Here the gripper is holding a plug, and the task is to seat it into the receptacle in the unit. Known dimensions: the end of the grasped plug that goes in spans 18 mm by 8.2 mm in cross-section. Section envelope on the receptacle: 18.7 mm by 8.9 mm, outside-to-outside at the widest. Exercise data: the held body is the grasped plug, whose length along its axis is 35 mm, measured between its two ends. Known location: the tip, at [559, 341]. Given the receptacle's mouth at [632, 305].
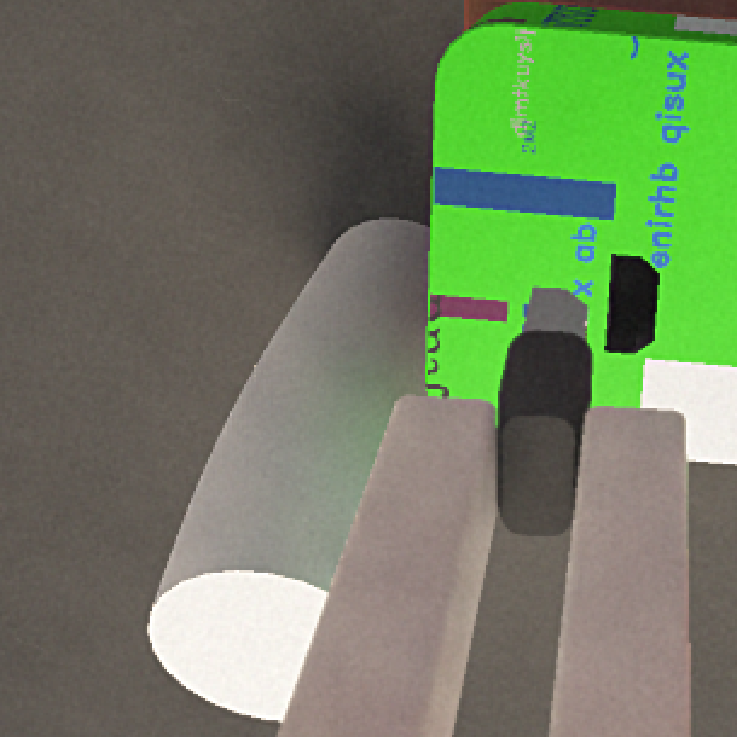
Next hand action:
Tilt the plug's tail end 3° left and 7° towards the camera, pivoting on its tip. Shift the plug 10.2 mm right and 7.3 mm away from the camera. Then push it straight in.
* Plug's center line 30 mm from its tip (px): [540, 456]
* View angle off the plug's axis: 29°
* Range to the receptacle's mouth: 24.2 cm
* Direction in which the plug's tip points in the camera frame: [0.00, -0.43, 0.90]
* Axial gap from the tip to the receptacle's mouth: 42.4 mm
